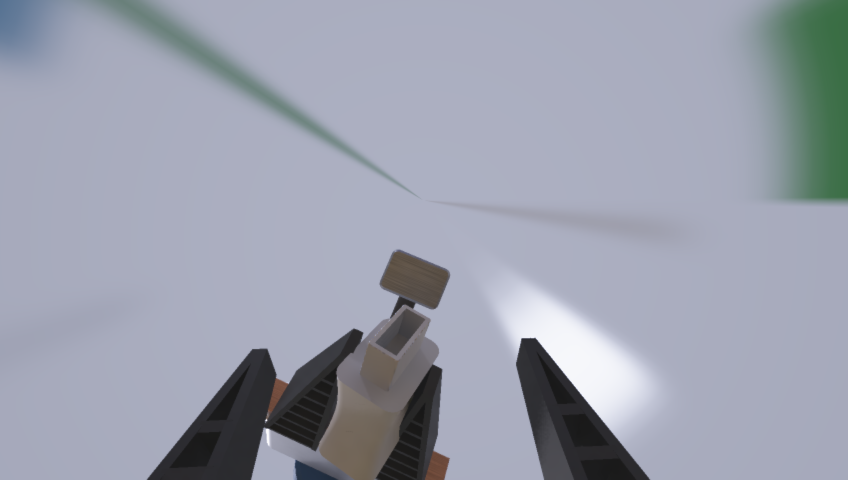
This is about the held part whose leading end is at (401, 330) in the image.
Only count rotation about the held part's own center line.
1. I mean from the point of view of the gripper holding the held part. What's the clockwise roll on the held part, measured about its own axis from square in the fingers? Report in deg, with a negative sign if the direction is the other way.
-13
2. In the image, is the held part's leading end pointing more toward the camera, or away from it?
toward
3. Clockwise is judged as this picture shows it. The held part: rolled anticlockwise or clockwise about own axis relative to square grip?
clockwise
